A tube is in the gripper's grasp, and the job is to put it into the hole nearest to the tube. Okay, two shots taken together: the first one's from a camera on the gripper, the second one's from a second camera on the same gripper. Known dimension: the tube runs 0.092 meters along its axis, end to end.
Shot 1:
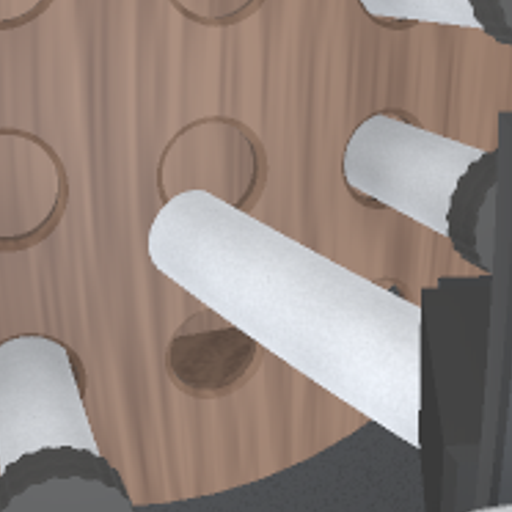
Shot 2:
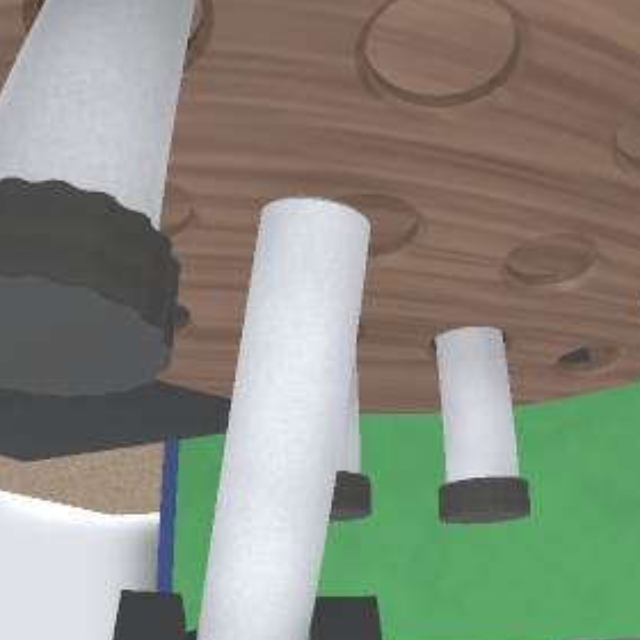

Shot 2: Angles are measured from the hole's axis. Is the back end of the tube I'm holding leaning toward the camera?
No.

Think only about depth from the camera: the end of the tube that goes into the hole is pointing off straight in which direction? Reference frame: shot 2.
Toward the camera

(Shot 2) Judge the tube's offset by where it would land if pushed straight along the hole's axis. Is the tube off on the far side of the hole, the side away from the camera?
No

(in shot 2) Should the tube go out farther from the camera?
Yes

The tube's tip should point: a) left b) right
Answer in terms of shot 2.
a

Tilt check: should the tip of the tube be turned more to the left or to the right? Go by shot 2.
left
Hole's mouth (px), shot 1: (213, 174)
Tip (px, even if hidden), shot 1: (184, 231)
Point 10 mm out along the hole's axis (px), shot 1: (228, 186)
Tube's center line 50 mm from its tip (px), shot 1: (345, 333)
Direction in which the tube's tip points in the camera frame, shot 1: [-0.75, -0.29, 0.60]
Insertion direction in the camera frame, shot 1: [-0.52, -0.23, 0.83]
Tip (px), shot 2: (316, 216)
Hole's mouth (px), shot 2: (364, 234)
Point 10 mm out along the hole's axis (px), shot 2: (367, 274)
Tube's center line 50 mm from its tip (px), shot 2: (277, 478)
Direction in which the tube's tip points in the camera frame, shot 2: [0.15, -0.99, -0.02]
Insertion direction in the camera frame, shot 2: [0.02, -0.96, 0.28]
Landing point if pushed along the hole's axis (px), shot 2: (316, 203)
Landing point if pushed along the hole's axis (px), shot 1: (181, 227)

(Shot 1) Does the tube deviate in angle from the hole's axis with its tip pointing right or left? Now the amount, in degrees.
Left, 17 degrees

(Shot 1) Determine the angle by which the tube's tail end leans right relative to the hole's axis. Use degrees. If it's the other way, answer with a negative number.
17
